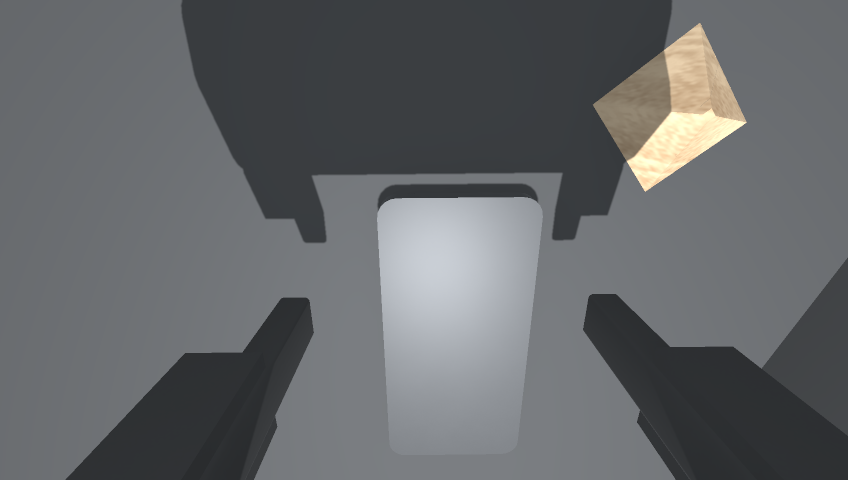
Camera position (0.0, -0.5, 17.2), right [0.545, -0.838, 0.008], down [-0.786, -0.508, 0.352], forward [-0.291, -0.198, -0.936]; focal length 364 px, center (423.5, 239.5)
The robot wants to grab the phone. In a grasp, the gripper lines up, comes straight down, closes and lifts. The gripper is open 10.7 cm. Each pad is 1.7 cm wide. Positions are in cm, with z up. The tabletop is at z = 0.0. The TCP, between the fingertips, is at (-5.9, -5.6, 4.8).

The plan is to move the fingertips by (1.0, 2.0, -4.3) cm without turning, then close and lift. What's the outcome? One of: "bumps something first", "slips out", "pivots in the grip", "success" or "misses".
bumps something first

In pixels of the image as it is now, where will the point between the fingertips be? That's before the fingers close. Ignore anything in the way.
(419, 231)
